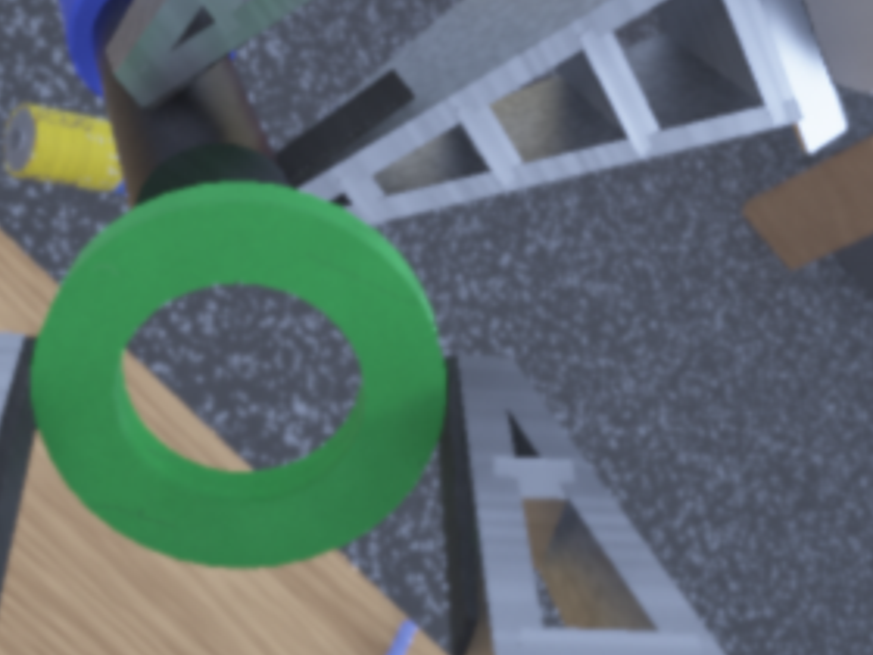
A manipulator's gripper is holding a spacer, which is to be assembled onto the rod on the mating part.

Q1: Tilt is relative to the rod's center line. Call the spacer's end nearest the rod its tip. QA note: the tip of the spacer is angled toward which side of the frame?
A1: Right

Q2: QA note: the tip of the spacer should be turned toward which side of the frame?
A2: Left

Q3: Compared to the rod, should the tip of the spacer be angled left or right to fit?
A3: Left.

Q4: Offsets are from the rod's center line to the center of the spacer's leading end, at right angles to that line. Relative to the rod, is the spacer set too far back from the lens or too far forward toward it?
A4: Too far back from the lens, 1.1 mm.

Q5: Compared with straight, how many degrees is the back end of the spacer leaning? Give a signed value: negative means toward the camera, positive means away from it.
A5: -15.3°

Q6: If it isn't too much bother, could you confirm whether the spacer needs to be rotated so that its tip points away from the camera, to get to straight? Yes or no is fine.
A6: No

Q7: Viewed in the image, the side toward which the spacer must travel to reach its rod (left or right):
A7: Right

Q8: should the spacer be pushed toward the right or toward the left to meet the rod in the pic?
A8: toward the right

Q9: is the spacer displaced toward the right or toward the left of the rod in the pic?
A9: toward the left
